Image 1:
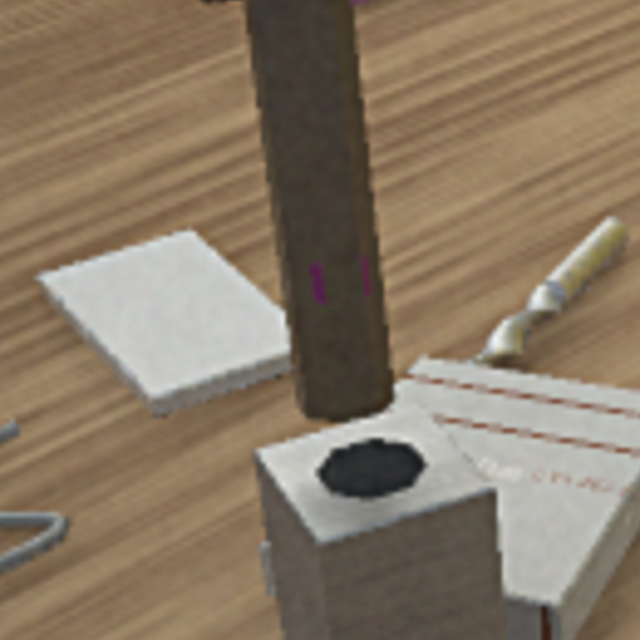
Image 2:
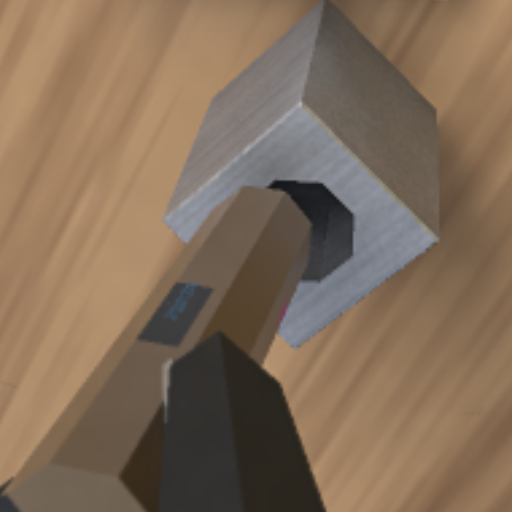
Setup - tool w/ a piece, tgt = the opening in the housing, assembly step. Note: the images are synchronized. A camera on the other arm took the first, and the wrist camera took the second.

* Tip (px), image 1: (346, 404)
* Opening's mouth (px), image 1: (371, 468)
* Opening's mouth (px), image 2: (297, 231)
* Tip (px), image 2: (260, 236)
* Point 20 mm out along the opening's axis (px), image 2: (282, 310)
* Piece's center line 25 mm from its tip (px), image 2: (217, 309)
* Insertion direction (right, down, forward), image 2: [0.20, -0.36, 0.91]
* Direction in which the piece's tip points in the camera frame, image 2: [0.26, -0.21, 0.94]
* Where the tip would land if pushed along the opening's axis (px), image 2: (266, 209)
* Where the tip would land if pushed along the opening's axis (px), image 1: (352, 452)

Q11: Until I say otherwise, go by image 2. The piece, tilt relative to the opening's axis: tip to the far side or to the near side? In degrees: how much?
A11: Far side, 8°

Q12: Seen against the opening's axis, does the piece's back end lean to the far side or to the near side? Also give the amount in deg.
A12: Near side, 8°

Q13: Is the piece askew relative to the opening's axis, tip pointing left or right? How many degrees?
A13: Right, 5°

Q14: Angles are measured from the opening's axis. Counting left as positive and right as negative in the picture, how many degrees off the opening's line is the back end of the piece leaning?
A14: 5°

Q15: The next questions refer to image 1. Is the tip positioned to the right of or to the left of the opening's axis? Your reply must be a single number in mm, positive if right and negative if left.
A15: -2.2

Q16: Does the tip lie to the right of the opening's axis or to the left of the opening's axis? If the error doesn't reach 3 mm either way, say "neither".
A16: neither

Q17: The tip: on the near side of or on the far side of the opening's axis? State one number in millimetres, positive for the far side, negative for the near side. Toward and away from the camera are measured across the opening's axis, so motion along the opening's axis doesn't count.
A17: 4.3

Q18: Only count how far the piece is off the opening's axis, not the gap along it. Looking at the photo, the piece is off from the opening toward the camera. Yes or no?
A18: No
